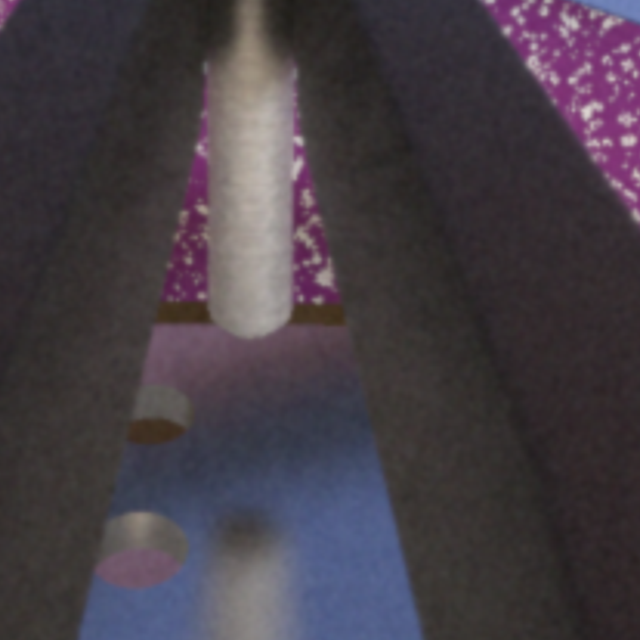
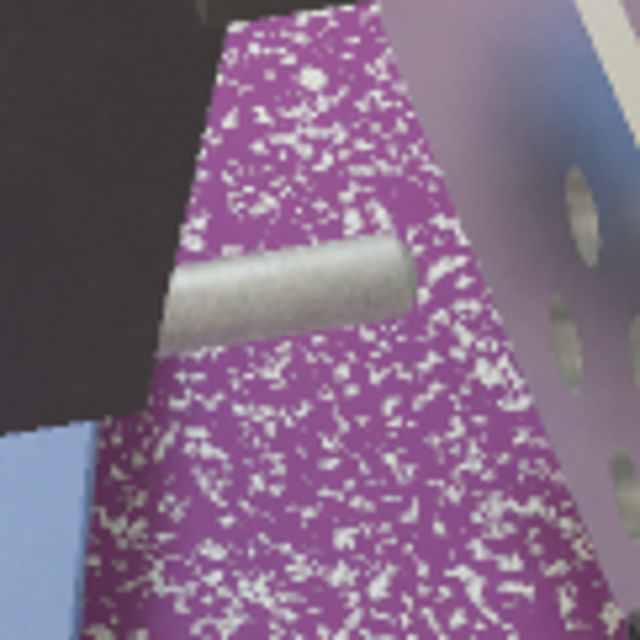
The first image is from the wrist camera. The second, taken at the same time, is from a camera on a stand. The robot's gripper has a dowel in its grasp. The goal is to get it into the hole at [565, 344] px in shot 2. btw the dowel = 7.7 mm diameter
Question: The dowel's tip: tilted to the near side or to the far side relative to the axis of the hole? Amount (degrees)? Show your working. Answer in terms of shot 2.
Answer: Tip at [408, 271]
20 mm back along its center line: [197, 307]
If it were straight, that would be at [196, 307]
The difference has a component of 0.9 px to the near side
At about 2.43 px/mm, that's 0.9 / 2.43 = 0.4 mm
Its tail end leans asin(0.4 / 20) = 1° that way, so its tip points to the far side
So: 1 deg to the far side
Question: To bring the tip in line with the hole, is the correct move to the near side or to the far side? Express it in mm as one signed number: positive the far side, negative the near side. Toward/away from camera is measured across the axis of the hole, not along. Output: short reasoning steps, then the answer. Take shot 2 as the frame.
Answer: Shot 2: tip at [408, 271], hole at [565, 344]
Shot 1: tip at [250, 320], hole at [150, 414]
Let g be the gap along the axis, d the offset away from shot 2's camera, and s the offset downward in shot 2
s ≈ -8.6 mm
In shot 2 it looks 12.6 mm out along the axis: 0.96 g + 0.27 d = 12.6
In shot 1 it looks 9.4 mm across the axis (right is positive): 0.67 d - 0.74 s = 9.4
Solving: g = 11.9 mm, d = 4.5 mm
So: -4.5
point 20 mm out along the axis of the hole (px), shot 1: [149, 231]
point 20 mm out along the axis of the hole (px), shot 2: [352, 380]
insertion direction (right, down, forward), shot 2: [0.98, -0.14, 0.13]
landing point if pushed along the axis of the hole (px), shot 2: [533, 250]
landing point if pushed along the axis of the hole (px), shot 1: [249, 427]
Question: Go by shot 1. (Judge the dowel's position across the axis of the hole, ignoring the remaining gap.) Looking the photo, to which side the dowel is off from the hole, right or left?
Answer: Right
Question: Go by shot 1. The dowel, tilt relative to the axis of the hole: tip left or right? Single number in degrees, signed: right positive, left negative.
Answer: 1
